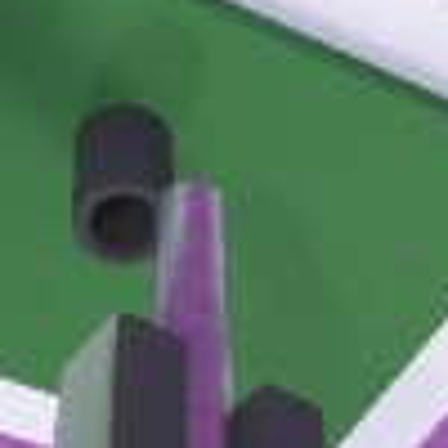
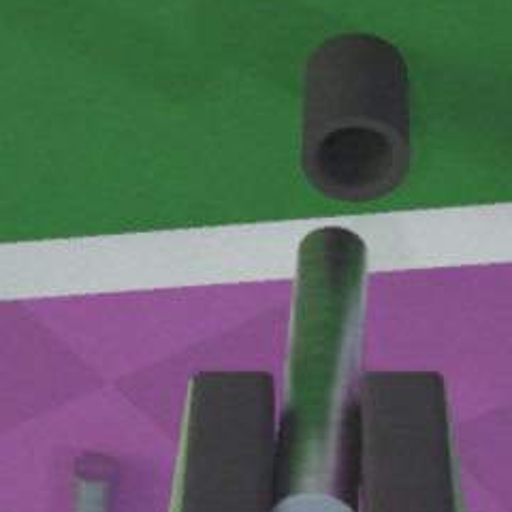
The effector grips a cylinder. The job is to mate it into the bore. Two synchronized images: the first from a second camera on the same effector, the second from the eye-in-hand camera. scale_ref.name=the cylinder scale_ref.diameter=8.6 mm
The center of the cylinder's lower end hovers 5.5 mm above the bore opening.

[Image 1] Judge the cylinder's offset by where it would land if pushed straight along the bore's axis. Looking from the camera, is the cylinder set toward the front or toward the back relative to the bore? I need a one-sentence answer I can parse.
It is set toward the front.
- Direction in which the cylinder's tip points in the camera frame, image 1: [0.00, -0.73, 0.69]
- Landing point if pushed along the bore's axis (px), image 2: x=333, y=224

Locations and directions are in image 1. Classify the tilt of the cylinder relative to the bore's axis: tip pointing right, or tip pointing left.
Right

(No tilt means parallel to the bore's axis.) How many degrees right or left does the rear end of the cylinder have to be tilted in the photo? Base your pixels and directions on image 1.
3° right.
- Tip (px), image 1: x=190, y=208
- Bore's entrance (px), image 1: x=124, y=225
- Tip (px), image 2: x=332, y=255
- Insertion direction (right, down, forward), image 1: [-0.04, -0.65, 0.76]
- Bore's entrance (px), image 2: x=355, y=160
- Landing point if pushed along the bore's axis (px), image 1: x=188, y=180

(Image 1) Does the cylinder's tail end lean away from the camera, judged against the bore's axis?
Yes

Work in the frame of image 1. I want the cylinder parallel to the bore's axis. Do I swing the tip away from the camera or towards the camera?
Away
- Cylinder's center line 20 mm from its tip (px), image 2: x=324, y=364
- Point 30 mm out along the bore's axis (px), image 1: x=126, y=402

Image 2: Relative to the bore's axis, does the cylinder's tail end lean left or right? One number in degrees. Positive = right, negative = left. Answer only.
-2

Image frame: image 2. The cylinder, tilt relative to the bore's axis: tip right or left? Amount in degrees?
2° right

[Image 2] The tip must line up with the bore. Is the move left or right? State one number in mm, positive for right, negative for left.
2.5

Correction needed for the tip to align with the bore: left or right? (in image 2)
Right

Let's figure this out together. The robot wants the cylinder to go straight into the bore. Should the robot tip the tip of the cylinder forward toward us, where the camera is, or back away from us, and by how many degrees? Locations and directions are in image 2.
Forward toward us, 6 degrees.

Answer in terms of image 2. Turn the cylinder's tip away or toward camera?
toward
